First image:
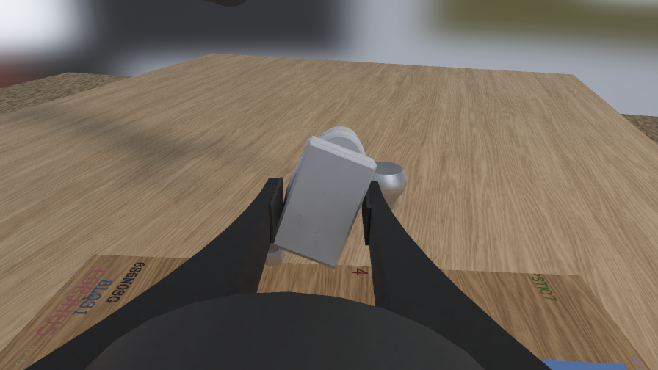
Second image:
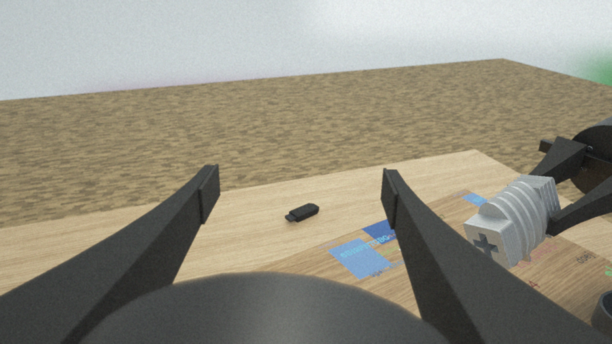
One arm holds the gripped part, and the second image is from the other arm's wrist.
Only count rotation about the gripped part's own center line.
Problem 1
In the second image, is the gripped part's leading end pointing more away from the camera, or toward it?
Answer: Toward

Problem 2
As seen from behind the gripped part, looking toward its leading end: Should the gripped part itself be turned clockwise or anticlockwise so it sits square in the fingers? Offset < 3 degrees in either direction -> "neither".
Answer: Anticlockwise

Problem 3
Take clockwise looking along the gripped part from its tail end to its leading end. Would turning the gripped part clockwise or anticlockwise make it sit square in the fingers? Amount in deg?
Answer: 20 degrees anticlockwise

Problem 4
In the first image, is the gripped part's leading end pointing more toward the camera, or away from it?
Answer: Away

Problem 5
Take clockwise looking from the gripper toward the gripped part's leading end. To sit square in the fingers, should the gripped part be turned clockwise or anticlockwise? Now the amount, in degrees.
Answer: 20 degrees anticlockwise
